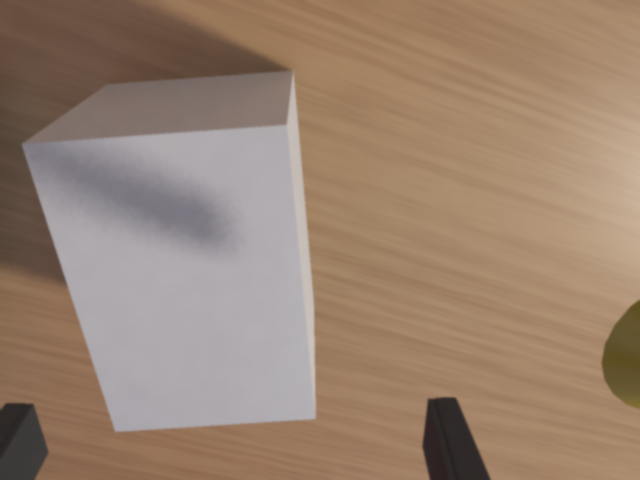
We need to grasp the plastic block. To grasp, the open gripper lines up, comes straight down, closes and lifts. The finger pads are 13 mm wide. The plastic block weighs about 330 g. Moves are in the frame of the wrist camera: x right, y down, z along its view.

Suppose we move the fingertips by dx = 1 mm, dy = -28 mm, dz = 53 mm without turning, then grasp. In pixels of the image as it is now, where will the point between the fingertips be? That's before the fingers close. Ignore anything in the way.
[264, 270]

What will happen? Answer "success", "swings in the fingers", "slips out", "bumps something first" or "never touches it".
bumps something first

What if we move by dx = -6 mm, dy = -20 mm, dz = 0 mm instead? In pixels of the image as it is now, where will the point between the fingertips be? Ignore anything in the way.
[202, 324]
